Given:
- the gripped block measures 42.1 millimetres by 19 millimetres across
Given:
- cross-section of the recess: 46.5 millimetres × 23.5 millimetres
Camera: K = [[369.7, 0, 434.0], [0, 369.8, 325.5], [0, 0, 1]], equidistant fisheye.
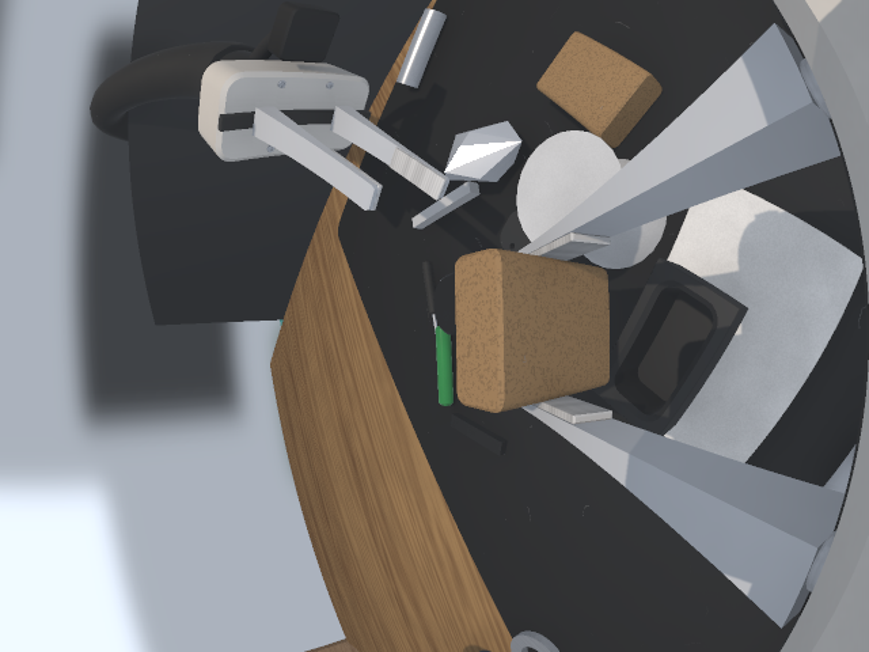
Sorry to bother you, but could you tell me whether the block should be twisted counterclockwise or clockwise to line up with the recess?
Clockwise
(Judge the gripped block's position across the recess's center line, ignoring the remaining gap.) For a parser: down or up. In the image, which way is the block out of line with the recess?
up
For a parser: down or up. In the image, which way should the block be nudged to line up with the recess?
down
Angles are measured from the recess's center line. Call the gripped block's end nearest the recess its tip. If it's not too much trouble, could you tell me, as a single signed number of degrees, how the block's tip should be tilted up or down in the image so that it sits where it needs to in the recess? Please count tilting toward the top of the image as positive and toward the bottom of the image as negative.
+1.7°
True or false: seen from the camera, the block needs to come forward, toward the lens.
True
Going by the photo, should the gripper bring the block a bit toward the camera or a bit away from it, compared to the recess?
A bit toward the camera, 21.9 mm.
